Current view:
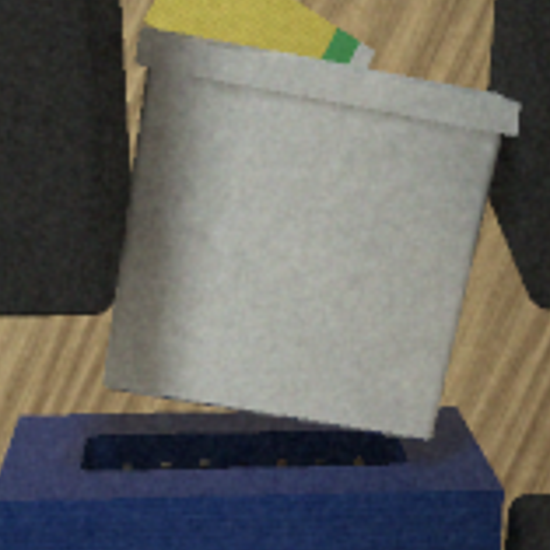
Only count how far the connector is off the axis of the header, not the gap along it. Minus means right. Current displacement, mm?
-1.8 mm
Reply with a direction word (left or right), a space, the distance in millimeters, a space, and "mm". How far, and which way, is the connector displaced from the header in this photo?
right 1.8 mm
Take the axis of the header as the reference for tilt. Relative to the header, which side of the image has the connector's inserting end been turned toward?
Left
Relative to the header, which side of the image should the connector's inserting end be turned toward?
Right
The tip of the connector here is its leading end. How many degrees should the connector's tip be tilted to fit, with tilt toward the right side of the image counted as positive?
10.6°
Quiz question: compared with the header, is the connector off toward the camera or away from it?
Toward it
